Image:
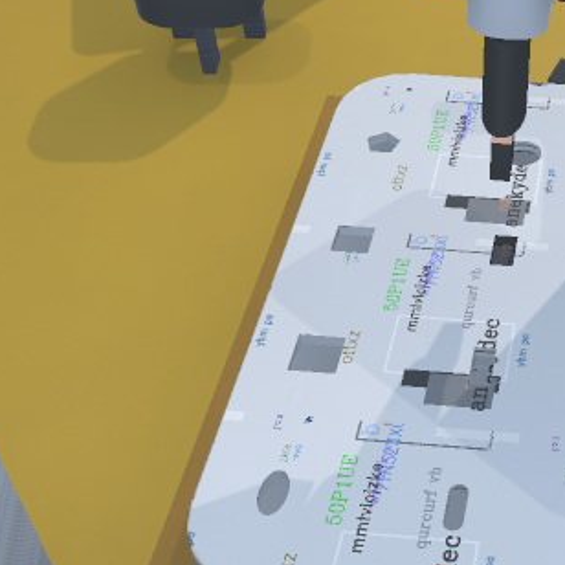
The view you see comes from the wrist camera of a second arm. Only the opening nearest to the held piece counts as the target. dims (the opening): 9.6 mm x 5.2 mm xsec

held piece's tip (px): (501, 169)
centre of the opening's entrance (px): (503, 250)
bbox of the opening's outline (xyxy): [489, 235, 518, 266]
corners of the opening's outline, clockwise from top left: (495, 235), (518, 236), (512, 266), (489, 264)
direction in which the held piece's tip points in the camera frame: [-0.09, 0.77, 0.63]
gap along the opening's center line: 23.3 mm
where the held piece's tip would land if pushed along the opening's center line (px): (503, 250)
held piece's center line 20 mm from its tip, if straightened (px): (499, 91)
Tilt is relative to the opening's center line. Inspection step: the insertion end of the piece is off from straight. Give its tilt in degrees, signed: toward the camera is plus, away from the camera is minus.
4.7°
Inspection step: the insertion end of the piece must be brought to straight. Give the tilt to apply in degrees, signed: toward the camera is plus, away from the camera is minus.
-4.7°
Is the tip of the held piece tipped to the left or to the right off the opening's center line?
left
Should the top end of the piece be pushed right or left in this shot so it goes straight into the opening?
Left.
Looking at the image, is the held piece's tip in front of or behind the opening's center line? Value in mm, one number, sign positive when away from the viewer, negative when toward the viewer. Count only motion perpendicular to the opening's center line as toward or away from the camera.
+0.1
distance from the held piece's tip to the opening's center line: 0.1 mm
